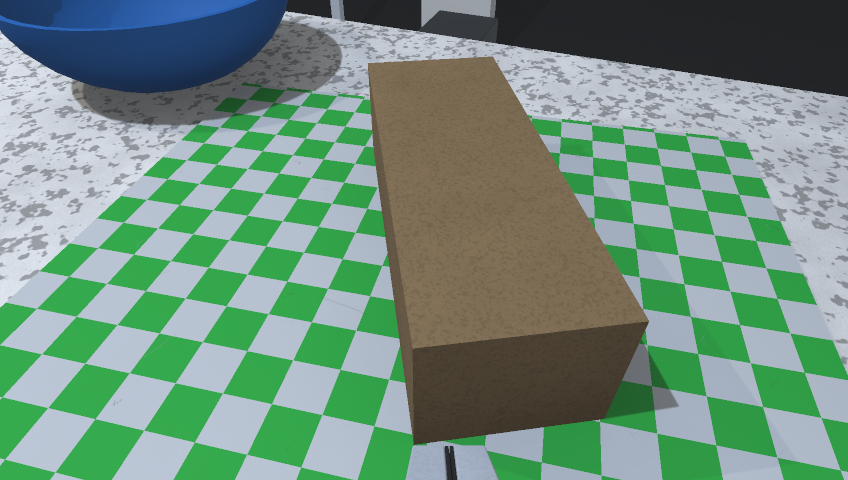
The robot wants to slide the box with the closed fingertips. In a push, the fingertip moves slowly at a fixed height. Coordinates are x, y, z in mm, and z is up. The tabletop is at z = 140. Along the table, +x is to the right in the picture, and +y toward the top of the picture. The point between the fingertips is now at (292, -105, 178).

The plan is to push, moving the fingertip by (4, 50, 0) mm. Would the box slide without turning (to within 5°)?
Yes.

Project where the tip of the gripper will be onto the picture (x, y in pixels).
(457, 290)

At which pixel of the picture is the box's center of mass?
(462, 205)

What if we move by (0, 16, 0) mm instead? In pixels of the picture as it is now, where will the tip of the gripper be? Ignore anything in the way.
(446, 402)

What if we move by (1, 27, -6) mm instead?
(446, 375)

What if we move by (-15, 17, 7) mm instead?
(378, 381)

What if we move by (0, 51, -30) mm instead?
(439, 353)

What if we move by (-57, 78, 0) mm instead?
(259, 226)
